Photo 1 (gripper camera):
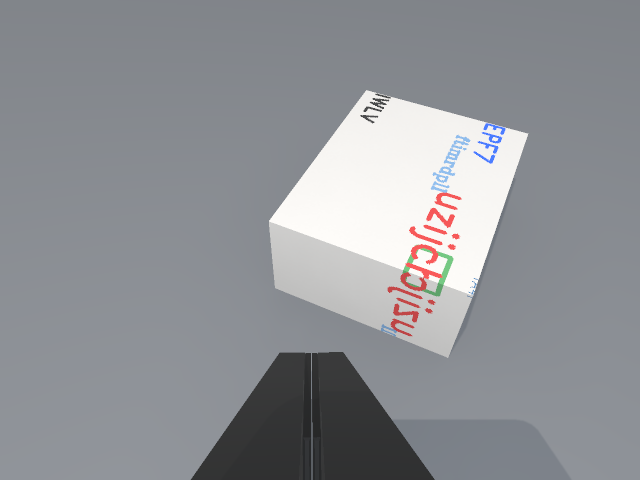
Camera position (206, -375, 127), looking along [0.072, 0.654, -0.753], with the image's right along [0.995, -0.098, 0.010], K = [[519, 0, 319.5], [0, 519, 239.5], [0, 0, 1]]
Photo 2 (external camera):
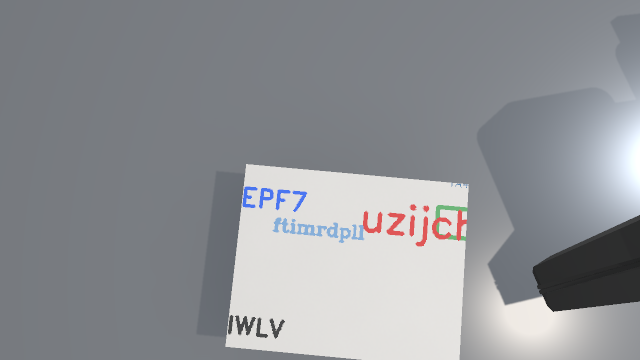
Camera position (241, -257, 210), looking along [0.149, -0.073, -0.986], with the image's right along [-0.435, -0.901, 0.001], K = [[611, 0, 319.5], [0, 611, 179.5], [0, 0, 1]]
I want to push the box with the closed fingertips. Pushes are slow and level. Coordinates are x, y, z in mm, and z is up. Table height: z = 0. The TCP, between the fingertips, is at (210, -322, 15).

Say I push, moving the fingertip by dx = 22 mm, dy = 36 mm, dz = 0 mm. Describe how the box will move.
It slides along with almost no turn.
